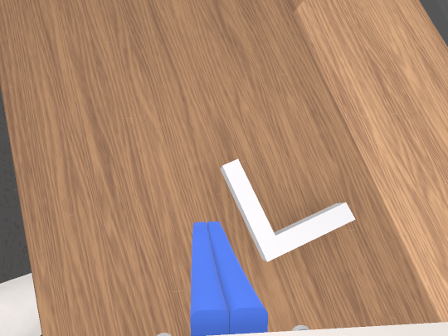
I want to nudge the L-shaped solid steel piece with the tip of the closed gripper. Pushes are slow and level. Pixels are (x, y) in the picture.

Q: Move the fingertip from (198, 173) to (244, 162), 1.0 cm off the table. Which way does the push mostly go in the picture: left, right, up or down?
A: right

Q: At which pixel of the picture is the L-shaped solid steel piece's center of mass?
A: (276, 216)

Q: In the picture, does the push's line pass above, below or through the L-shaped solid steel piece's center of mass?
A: Above it

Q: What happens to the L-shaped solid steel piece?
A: It slides, and turns clockwise by about 20° (seen from above).
